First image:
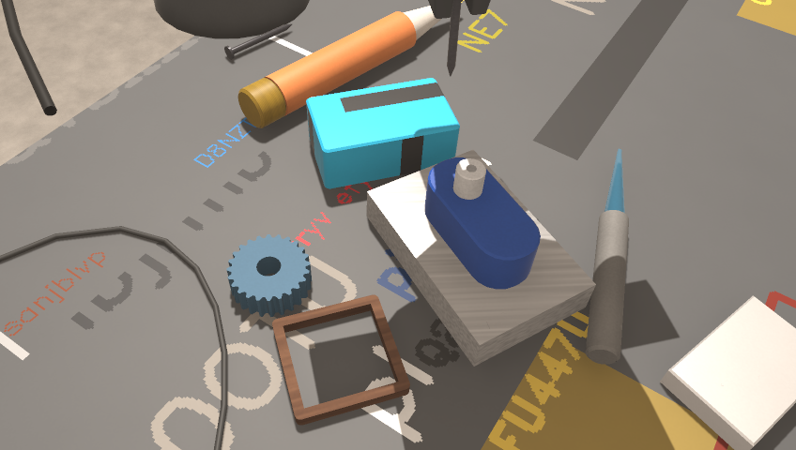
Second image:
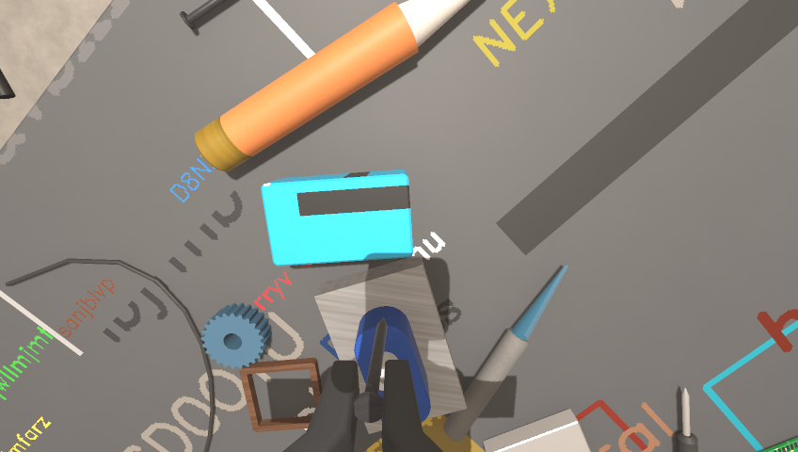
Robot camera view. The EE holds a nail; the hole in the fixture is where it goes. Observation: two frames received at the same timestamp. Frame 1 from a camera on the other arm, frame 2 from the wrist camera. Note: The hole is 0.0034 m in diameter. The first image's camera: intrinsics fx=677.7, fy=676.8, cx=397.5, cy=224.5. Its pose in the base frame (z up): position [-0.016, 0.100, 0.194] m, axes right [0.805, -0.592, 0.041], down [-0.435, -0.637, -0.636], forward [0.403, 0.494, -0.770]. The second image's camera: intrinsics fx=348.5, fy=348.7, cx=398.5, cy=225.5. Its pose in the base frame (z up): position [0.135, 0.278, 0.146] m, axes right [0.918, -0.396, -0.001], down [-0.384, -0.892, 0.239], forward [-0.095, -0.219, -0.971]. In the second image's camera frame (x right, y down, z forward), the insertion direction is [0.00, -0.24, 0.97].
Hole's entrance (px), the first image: (471, 168)
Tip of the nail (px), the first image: (450, 76)
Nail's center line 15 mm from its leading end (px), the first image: (453, 37)
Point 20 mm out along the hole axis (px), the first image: (479, 121)
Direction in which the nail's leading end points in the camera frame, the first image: [-0.01, 0.63, 0.78]
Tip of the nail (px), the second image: (383, 318)
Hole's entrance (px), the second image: (384, 380)
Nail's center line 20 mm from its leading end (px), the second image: (376, 359)
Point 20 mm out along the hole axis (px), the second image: (382, 425)
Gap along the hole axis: 12.8 mm
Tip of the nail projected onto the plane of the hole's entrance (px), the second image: (385, 299)
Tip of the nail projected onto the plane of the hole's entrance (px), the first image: (446, 105)
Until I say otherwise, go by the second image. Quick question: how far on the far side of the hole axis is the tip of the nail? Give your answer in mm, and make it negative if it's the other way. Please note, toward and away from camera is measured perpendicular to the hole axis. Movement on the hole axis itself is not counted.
-30.8
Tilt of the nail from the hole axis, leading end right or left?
Right
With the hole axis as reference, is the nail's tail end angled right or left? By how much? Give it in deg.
2° left
